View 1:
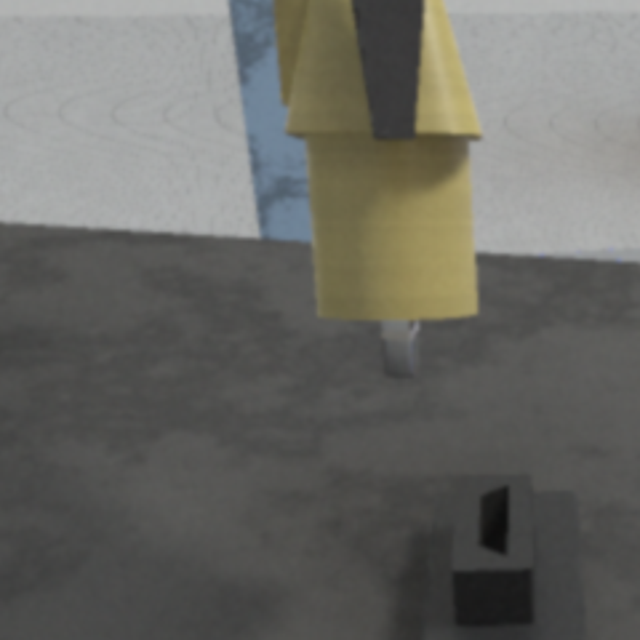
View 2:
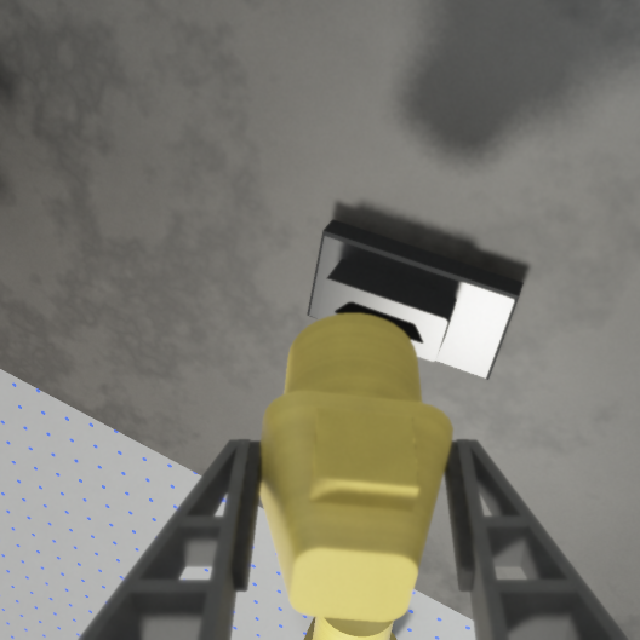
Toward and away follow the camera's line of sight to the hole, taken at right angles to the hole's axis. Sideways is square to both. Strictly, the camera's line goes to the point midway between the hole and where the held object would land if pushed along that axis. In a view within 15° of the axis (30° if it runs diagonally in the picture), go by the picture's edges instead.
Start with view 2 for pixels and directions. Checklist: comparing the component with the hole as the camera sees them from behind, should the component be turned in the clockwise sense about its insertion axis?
Yes
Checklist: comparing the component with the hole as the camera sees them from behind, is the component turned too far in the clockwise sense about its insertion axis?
No
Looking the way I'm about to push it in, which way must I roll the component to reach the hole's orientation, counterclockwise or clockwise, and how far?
Clockwise, 3°.
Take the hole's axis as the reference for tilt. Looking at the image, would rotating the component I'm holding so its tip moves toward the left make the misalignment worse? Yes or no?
Yes
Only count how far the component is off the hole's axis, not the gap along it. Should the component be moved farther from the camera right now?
Yes
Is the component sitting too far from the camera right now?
No
